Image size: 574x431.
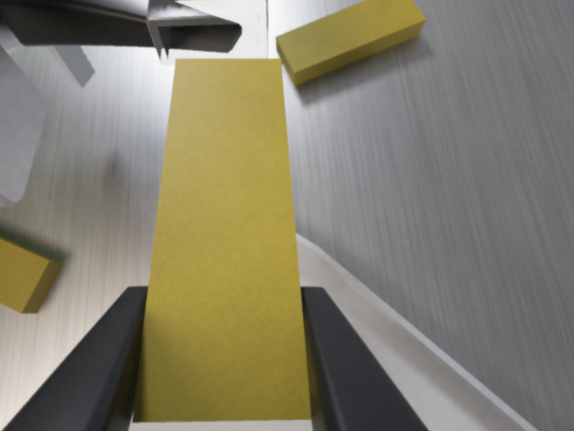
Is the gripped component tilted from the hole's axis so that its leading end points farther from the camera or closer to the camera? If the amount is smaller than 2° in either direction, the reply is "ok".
Farther
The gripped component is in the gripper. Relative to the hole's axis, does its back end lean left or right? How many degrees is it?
0°
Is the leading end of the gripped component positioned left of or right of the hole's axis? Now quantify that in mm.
Right, 4.7 mm
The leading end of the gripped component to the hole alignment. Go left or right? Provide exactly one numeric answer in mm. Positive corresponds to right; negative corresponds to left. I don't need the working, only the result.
-4.7
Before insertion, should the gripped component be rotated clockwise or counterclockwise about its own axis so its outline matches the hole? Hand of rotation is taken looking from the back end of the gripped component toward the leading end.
Counterclockwise
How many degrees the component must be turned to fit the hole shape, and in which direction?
3° counterclockwise
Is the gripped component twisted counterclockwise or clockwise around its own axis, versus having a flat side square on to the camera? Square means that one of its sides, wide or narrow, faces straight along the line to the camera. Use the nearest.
Counterclockwise
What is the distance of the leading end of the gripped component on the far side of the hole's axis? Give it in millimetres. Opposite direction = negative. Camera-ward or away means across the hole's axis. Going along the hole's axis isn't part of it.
-1.5
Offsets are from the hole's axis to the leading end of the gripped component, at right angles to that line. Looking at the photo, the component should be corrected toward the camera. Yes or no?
No
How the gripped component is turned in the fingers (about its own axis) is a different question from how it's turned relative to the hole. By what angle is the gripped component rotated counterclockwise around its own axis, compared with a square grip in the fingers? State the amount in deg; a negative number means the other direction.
0
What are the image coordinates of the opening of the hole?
(210, 43)
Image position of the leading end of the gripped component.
(229, 76)
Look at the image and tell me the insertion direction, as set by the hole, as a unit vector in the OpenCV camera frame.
[0.00, -0.91, 0.41]
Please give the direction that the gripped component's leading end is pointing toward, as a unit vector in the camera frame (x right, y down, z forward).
[-0.01, -0.86, 0.51]
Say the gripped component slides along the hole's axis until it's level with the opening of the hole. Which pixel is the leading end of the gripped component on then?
(229, 39)
